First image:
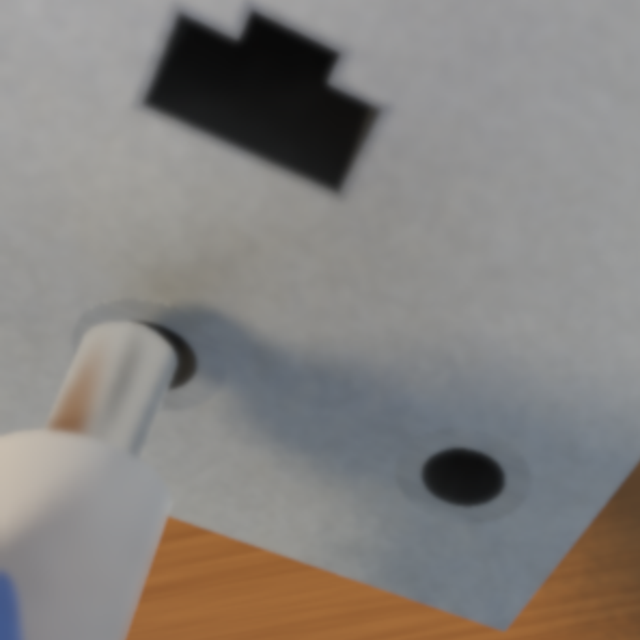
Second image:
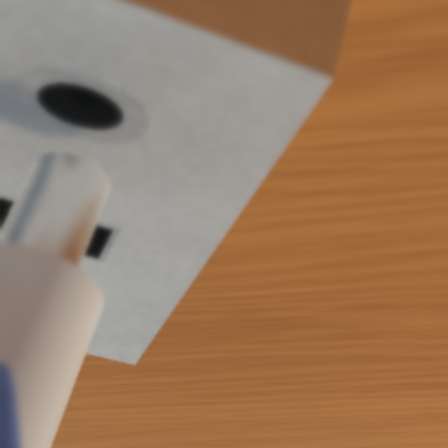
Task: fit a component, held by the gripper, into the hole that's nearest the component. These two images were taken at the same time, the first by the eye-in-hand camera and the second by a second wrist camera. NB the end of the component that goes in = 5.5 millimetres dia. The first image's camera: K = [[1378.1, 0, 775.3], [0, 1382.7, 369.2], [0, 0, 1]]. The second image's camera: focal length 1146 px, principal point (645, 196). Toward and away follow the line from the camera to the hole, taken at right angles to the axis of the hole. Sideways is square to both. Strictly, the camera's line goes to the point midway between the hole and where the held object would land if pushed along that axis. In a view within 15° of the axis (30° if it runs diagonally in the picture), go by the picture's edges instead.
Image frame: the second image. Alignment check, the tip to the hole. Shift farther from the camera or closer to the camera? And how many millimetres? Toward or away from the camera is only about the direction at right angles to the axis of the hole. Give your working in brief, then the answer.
The second image: tip at (75, 168), hole at (80, 106)
The first image: tip at (134, 342), hole at (150, 356)
Let g be the gap along the axis, d the offset away from the second image's camera, and s the offset to the right in the second image
s ≈ 1.1 mm
In the second image it looks 4.6 mm out along the axis: 0.86 g + 0.51 d = 4.6
In the first image it looks -0.4 mm out along the axis: 0.7 g - 0.71 d + 0.01 s = -0.4
Solving: g = 3.2 mm, d = 3.7 mm
=> closer, 3.7 mm

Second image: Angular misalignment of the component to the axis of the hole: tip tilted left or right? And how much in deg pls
right, 3°

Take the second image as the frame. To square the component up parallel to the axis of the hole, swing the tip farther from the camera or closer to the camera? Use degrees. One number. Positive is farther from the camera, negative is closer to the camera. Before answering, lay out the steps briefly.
If it were straight, the component would be seen about 62° from end-on
It's seen about 53° from end-on
Its tail end leans 62 - 53 = 9° closer to the camera, so its tip points farther from the camera
=> -9
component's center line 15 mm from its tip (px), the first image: (53, 544)
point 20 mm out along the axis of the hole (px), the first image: (41, 589)
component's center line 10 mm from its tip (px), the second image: (29, 275)
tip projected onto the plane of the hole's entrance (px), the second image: (87, 134)
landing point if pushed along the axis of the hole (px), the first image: (149, 311)
